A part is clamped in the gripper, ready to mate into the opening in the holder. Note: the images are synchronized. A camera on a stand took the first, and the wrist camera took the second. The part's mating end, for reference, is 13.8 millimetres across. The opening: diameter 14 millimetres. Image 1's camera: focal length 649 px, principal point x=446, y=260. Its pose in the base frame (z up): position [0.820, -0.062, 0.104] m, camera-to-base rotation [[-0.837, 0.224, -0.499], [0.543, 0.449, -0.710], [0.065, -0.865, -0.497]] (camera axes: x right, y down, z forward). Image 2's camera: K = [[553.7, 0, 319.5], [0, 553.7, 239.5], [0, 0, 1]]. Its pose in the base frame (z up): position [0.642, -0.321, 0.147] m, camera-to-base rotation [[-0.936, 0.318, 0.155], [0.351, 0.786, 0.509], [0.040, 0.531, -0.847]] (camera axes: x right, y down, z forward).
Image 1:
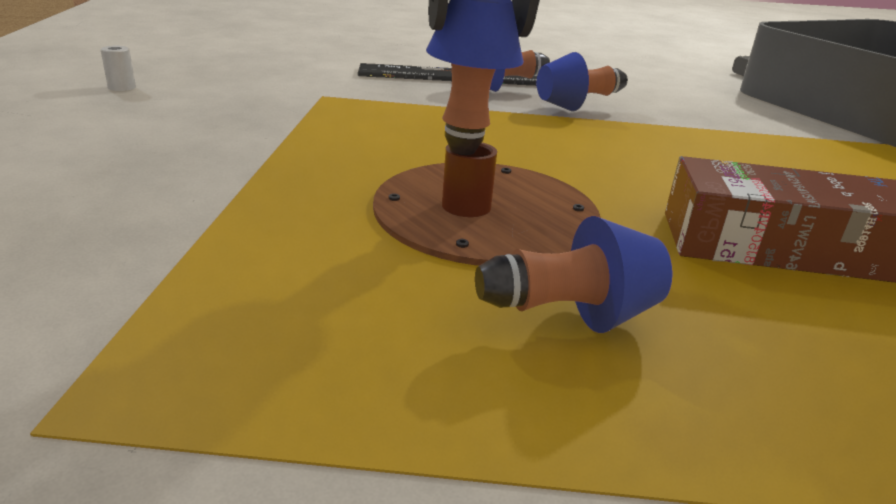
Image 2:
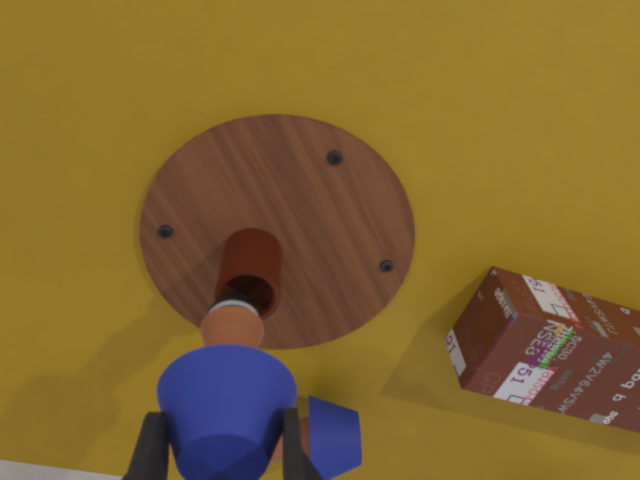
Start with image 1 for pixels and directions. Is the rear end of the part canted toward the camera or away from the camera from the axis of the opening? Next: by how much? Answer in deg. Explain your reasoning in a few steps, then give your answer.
If it were straight, the part would be seen about 70° from end-on
It's seen about 69° from end-on
Its rear end leans 70 - 69 = 1° toward the camera, so its leading end points away from the camera
Final answer: toward, 1°
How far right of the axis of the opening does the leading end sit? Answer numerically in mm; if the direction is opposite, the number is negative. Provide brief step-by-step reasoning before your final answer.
Leading end at x=462, y=150, opening at x=471, y=149
Gap along the axis ≈ 0.4 mm
Pushed straight in, it lands at x=462, y=151
Its miss has a component of 9.1 px left
Scale that way ≈ 2.85 px/mm
Offset = 9.1 / 2.85 = 3.2 mm
Final answer: -3.2
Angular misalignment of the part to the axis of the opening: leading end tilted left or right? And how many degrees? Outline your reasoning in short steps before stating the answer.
Leading end at x=462, y=150
30 mm back along its center line: x=473, y=63
If it were straight, that would be at x=469, y=63
The difference has a component of 4.2 px right
At about 3.07 px/mm, that's 4.2 / 3.07 = 1.4 mm
Its rear end leans asin(1.4 / 30) = 3° that way, so its leading end points left
Final answer: left, 3°
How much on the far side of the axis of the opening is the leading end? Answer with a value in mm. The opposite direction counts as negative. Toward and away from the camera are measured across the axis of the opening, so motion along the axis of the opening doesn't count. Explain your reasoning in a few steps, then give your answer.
Image 1: leading end at x=462, y=150, opening at x=471, y=149
Image 2: leading end at x=234, y=303, opening at x=247, y=297
Let g be the gap along the axis, d the offset away from image 1's camera, and s the offset to the right in image 1
s ≈ -3.2 mm
In image 1 it looks -0.7 mm out along the axis: 0.94 g + 0.34 d = -0.7
In image 2 it looks 2.2 mm out along the axis: 0.62 g - 0.78 d + 0.09 s = 2.2
Solving: g = 0.3 mm, d = -2.9 mm
Final answer: -2.9
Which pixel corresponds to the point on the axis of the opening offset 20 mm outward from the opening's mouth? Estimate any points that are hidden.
x=476, y=93
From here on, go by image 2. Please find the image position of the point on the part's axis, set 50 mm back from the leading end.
x=222, y=461
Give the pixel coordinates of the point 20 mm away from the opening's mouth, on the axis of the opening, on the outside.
x=242, y=347
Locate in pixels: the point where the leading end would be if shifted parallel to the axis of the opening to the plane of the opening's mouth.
x=234, y=302
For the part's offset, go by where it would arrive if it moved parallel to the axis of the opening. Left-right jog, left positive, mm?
-3.4 mm
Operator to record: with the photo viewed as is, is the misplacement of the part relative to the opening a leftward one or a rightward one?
Leftward
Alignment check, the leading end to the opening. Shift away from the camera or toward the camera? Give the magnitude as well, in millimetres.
toward, 2.5 mm
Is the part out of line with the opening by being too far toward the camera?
No
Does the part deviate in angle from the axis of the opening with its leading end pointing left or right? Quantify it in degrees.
left, 3°
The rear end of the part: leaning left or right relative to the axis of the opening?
right
